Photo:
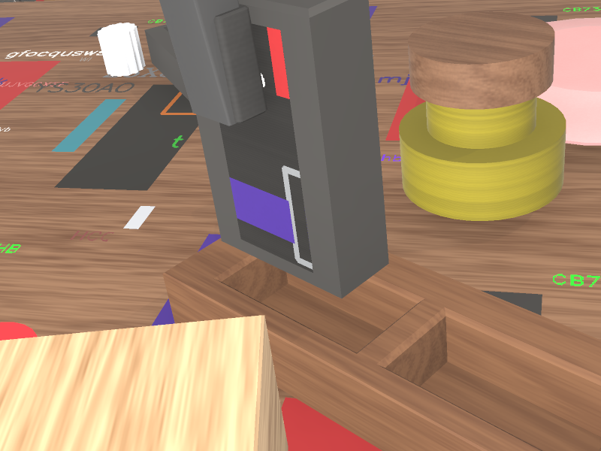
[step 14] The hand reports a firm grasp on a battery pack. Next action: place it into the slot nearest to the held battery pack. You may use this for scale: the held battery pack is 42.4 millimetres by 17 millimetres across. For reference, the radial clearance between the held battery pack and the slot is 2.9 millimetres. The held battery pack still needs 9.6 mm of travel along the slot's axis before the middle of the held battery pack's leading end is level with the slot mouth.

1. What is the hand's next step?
It's lined up and straight, so guide it straight in.
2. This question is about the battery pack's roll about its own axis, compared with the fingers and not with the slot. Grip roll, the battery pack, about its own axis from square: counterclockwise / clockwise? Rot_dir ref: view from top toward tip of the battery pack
Counterclockwise
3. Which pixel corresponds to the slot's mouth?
(314, 288)
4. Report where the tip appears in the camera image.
(302, 255)
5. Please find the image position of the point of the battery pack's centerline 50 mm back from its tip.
(276, 69)
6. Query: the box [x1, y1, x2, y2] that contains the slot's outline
[220, 238, 417, 348]
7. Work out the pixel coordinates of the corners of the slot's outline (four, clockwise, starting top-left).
(220, 277), (281, 238), (417, 299), (356, 348)
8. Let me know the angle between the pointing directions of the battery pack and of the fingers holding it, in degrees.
3 degrees
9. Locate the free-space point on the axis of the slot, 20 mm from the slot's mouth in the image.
(305, 222)
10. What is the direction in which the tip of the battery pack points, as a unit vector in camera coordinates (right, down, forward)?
[0.12, 0.84, 0.53]
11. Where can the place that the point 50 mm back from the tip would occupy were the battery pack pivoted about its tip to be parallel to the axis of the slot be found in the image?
(275, 69)
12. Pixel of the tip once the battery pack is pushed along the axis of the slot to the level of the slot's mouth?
(306, 286)
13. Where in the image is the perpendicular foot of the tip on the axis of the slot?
(310, 257)
